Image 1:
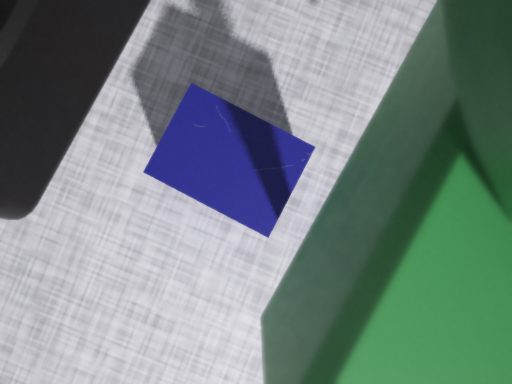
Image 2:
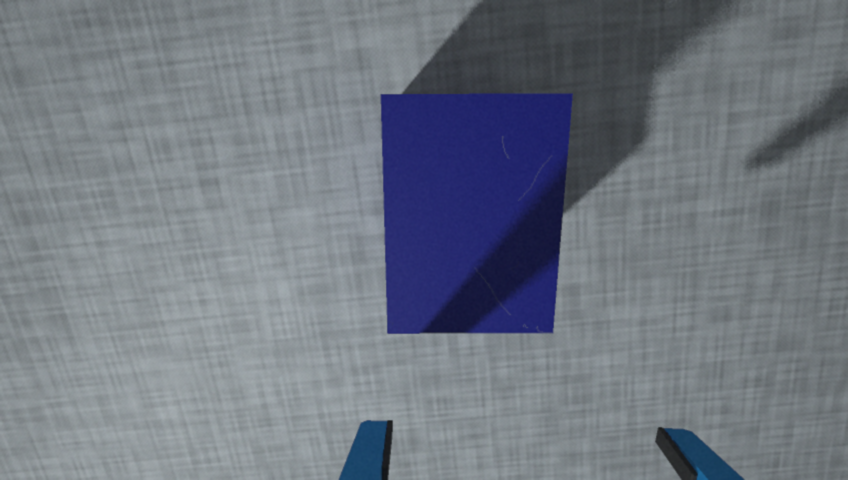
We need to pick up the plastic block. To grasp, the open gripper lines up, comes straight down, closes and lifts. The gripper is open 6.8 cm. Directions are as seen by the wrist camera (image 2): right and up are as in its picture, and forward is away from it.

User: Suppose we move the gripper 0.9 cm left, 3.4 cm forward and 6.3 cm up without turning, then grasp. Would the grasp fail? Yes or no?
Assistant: No

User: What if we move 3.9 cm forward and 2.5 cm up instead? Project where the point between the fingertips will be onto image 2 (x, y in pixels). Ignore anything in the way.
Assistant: (499, 310)

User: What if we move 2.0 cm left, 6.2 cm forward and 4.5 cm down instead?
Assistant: (439, 478)
